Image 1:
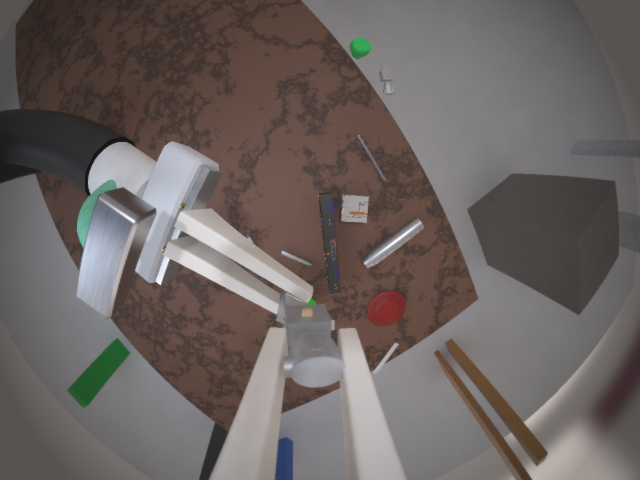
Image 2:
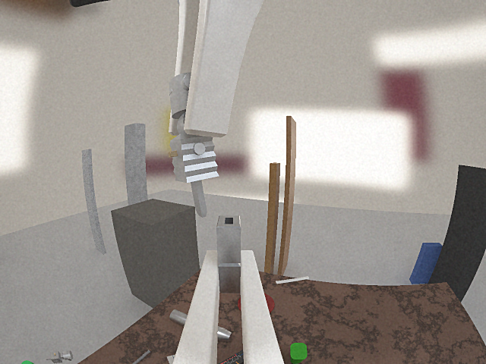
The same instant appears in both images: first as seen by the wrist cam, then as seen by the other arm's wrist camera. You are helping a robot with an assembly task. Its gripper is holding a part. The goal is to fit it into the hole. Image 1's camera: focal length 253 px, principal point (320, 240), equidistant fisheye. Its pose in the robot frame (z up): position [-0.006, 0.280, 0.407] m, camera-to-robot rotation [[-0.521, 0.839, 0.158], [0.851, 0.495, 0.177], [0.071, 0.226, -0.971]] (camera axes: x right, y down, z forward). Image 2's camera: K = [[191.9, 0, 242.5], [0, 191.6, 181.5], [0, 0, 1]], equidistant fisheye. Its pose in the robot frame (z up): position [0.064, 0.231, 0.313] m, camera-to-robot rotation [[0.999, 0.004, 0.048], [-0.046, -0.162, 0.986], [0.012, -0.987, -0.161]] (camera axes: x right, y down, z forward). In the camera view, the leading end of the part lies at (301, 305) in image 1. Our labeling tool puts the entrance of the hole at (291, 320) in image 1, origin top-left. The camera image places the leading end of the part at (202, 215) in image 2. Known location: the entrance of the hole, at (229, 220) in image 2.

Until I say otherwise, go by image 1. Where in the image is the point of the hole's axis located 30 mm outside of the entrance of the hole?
(289, 352)
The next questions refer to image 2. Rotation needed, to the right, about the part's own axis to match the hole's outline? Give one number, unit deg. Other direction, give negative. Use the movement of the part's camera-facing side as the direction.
-31
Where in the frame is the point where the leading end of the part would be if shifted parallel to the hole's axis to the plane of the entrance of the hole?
(202, 220)
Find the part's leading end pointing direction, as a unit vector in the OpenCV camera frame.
[0.13, 0.98, 0.15]
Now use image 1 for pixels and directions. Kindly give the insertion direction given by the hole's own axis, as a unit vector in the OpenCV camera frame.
[-0.07, -0.23, 0.97]
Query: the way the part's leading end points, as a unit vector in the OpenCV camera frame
[-0.16, -0.11, 0.98]
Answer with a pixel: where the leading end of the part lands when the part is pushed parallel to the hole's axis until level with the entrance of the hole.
(301, 304)
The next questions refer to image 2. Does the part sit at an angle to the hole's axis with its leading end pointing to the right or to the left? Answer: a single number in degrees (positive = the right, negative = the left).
8
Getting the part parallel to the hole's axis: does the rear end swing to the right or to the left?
Right
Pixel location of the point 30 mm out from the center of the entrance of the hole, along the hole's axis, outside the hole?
(228, 153)
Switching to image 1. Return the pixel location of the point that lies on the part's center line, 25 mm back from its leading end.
(306, 325)
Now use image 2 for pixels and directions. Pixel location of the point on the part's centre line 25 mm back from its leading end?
(192, 160)
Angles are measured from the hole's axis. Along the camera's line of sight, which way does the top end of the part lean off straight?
Away from the camera
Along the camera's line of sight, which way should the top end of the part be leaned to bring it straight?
Toward the camera
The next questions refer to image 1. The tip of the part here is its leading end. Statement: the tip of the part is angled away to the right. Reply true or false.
false
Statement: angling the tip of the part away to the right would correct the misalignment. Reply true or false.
true
